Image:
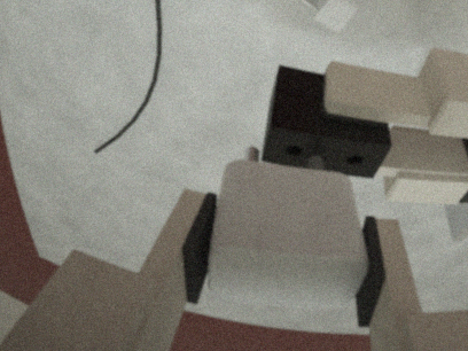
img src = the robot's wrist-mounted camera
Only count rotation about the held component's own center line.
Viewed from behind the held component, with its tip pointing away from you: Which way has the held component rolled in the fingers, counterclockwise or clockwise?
Clockwise
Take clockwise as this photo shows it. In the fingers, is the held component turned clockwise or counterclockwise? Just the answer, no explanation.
Clockwise
